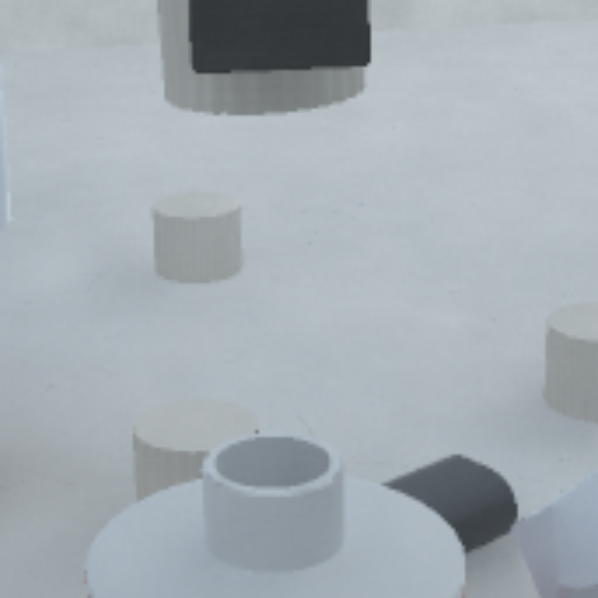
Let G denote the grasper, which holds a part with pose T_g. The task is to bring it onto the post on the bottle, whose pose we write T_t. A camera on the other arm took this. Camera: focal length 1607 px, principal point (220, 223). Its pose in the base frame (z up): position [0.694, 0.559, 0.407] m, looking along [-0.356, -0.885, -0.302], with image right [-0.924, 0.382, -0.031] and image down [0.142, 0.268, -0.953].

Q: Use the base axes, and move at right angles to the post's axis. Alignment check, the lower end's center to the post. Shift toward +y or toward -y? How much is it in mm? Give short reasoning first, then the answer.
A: Move to the right ≈ -0.2 mm, along [-0.92, 0.40, 0.00]
Move away from the viewer ≈ 9.5 mm, along [-0.40, -0.92, 0.00]
y: -0.2 × 0.4 + 9.5 × -0.92 = -8.8 mm
Answer: 8.8 mm -y
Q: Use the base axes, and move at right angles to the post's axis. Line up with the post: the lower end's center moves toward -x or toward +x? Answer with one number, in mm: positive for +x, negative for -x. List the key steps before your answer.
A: Move to the right ≈ -0.2 mm, along [-0.92, 0.40, 0.00]
Move away from the viewer ≈ 9.5 mm, along [-0.40, -0.92, 0.00]
x: -0.2 × -0.92 + 9.5 × -0.4 = -3.6 mm
Answer: -3.6
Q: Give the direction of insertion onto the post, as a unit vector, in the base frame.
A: [0.00, 0.00, -1.00]
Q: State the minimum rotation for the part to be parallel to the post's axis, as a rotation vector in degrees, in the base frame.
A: [-1, -2, 0]
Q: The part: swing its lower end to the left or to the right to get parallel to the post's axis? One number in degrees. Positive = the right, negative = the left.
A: -2
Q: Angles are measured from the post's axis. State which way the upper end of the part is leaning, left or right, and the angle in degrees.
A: Left, 2 degrees
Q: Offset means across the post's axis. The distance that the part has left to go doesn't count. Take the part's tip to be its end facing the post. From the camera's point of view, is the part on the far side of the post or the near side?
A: The near side
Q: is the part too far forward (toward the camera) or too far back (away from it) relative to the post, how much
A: too far forward, 9.5 mm
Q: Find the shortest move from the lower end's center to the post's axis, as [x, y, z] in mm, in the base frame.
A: [-3.7, -8.8, 0.0]
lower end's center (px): (265, 90)
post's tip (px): (272, 461)
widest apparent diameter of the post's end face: 136 px
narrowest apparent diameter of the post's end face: 60 px
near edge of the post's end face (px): (273, 493)
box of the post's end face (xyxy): [204, 432, 340, 492]
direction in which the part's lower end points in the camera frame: [0.07, 0.95, 0.30]
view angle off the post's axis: 64°
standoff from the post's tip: 67.2 mm
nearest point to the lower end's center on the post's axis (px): (263, 77)
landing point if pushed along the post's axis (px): (274, 486)
